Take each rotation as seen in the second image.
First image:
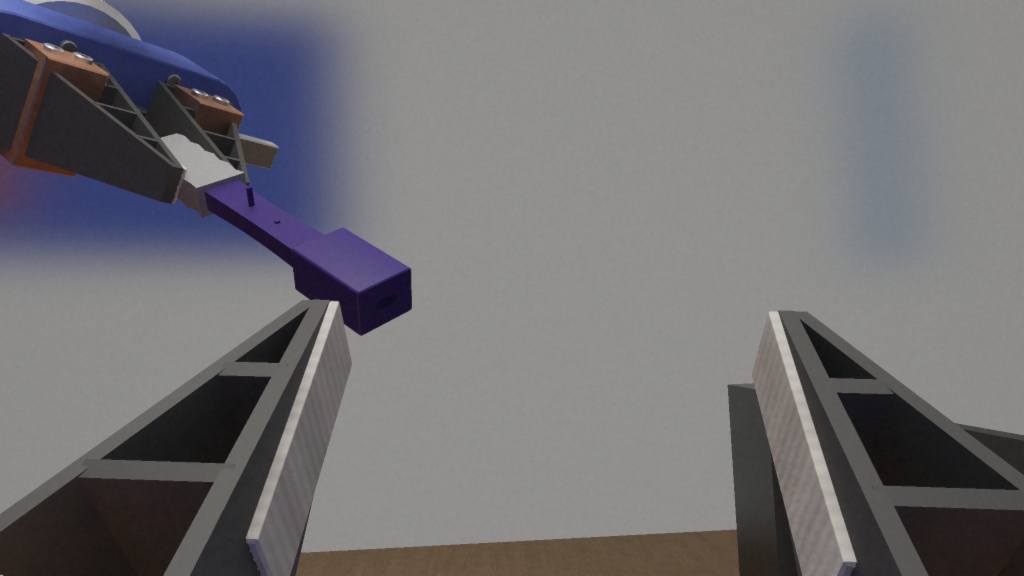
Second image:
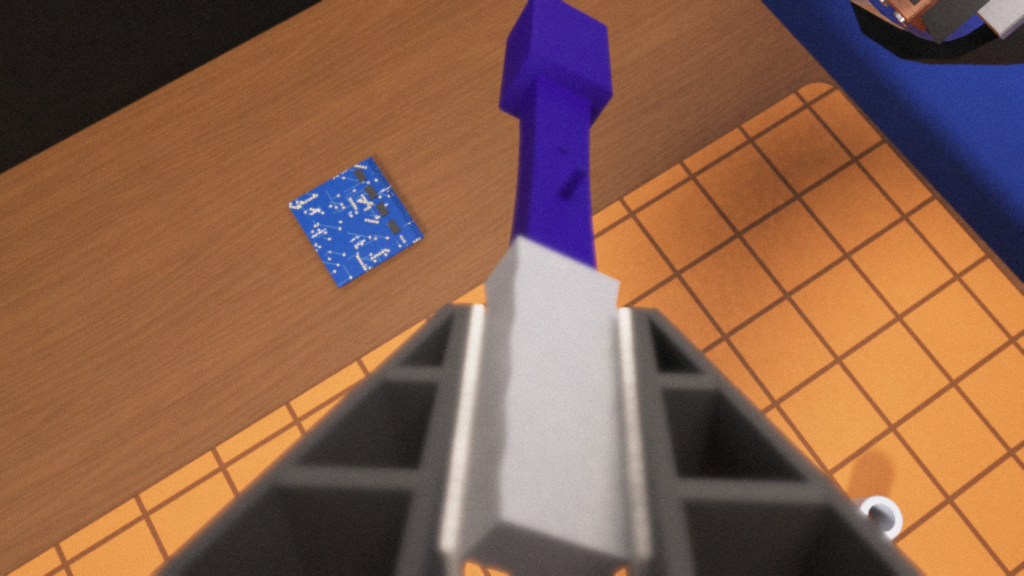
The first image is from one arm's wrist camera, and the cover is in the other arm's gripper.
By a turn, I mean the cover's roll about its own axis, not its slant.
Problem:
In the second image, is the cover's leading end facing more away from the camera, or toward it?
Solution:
away
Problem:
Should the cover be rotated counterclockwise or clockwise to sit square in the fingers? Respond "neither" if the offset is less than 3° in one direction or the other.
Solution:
counterclockwise
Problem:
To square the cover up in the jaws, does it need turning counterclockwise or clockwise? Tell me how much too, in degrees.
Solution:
29° counterclockwise
